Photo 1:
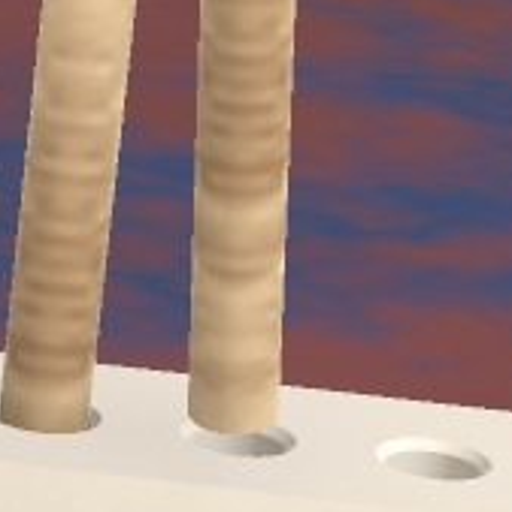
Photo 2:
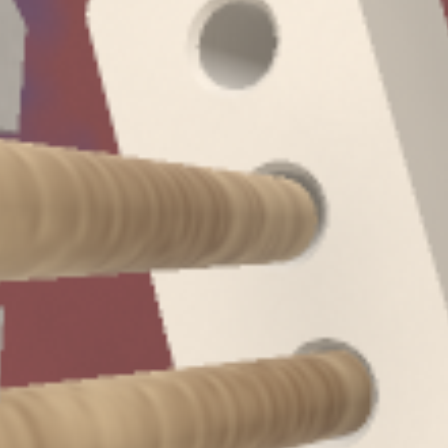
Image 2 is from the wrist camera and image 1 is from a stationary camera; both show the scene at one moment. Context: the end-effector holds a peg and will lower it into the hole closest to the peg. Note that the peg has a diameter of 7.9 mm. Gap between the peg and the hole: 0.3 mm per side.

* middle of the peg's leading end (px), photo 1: (232, 412)
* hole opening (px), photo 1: (238, 436)
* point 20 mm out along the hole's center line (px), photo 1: (265, 220)
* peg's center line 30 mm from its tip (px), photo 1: (244, 102)
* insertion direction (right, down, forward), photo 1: [-0.09, 0.94, 0.32]
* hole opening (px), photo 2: (278, 215)
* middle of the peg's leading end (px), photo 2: (275, 220)
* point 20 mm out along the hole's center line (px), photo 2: (160, 205)
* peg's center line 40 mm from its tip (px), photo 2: (74, 213)
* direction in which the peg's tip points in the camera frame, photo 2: [0.25, -0.01, 0.97]
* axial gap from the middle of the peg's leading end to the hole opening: 2.4 mm
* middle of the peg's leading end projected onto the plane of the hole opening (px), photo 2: (287, 221)
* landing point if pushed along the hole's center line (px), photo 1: (229, 437)
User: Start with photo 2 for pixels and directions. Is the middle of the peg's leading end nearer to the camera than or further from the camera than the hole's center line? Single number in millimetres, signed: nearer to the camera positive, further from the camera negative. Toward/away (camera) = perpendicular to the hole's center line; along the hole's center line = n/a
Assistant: +1.0
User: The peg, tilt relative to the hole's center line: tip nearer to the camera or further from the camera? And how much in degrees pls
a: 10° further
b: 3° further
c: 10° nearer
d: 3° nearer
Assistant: a
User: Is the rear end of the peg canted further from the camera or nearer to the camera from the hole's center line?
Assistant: nearer
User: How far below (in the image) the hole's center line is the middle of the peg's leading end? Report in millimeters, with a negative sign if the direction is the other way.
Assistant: +0.4
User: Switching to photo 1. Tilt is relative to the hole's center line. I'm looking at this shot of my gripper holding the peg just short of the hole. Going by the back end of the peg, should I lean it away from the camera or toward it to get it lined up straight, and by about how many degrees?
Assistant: Away from the camera, 9°
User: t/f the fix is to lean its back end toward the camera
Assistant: false
